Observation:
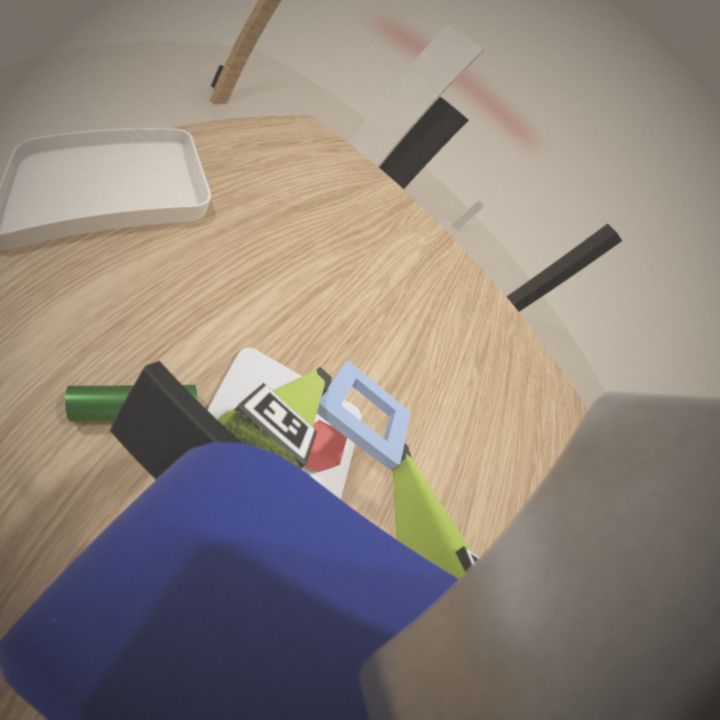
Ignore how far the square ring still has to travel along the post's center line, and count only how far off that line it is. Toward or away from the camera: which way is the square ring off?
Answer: Away from the camera
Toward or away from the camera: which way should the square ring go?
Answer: Toward the camera
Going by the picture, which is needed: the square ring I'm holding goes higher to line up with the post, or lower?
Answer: lower
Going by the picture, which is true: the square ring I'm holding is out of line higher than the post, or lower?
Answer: higher
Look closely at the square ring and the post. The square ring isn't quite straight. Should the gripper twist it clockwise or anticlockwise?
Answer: anticlockwise
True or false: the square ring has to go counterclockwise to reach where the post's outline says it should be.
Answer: True.
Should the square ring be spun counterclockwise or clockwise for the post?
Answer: Counterclockwise
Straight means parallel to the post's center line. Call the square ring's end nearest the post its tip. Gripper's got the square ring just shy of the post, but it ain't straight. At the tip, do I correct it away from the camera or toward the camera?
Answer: Away
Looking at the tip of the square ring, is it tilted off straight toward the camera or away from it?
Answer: Toward
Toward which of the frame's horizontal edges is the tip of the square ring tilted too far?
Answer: Toward the bottom edge
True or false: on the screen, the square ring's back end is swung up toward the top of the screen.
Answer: True
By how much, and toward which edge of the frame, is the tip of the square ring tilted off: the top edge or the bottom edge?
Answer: 12.6° toward the bottom edge
